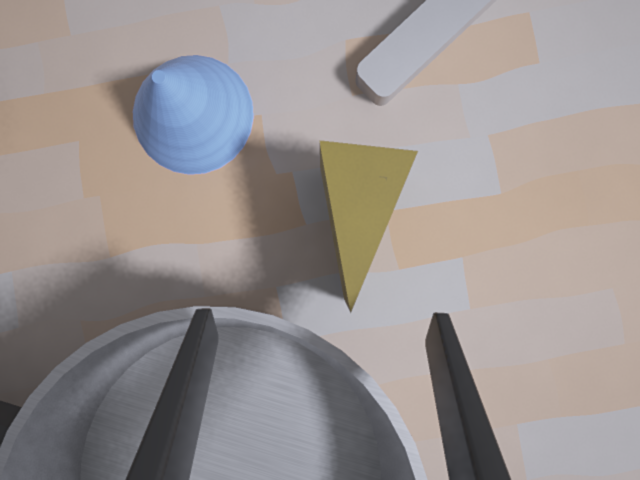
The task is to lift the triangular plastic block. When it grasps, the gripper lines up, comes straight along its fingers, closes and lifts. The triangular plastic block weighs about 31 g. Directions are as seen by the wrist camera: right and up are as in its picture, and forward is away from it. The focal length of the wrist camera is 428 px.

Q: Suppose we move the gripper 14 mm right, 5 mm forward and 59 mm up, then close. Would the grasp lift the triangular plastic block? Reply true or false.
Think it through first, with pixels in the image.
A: Open fingertips: (265, 119) and (470, 122)
Their height above the table: 48 mm
Way in: clear.
Between the pads: nothing. They close 2 mm to the side of it.
Answer: false
